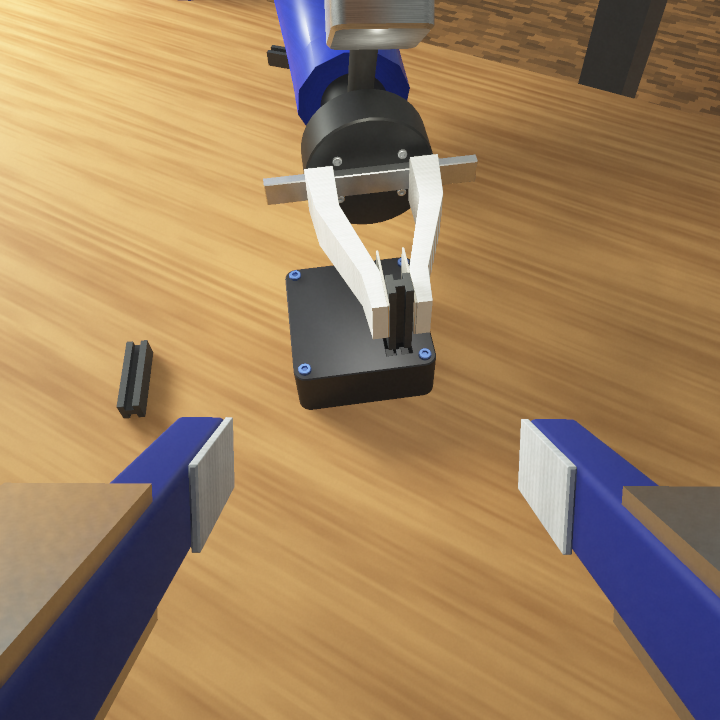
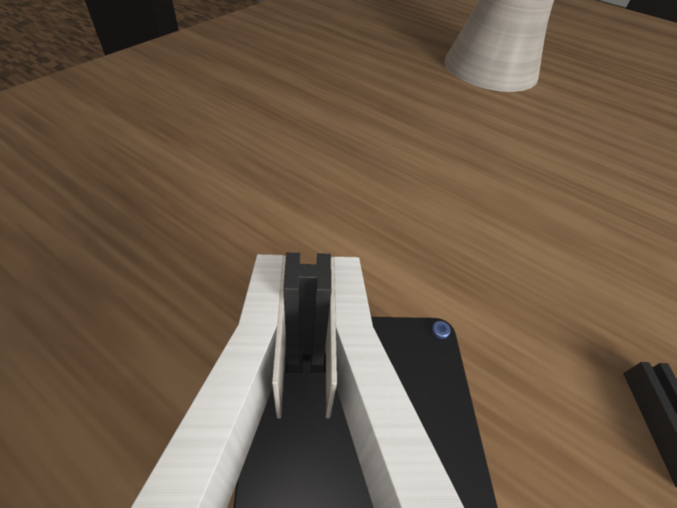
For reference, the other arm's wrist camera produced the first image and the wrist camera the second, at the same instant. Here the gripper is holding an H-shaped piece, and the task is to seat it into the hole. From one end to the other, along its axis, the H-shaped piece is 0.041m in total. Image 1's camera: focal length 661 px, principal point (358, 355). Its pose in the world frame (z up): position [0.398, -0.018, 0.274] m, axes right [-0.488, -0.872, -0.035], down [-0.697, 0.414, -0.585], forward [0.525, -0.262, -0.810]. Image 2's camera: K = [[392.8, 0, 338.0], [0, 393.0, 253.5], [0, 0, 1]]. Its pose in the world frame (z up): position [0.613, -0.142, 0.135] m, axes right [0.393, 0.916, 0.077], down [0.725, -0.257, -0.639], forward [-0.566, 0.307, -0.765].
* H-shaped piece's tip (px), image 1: (398, 339)
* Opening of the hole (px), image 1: (397, 343)
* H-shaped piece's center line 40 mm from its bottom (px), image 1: (399, 283)
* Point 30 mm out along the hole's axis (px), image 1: (398, 303)
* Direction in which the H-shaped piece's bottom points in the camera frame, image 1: [0.03, 0.58, 0.81]
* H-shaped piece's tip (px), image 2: (305, 348)
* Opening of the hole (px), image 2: (306, 352)
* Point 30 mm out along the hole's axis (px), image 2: (308, 301)
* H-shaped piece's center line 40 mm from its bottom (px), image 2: (308, 272)
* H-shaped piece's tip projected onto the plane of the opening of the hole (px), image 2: (305, 353)
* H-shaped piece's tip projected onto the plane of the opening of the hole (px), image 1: (398, 343)
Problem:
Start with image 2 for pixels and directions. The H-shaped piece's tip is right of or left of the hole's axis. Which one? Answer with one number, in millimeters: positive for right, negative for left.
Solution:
-0.3
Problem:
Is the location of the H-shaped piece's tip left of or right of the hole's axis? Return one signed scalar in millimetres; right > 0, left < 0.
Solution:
-0.3
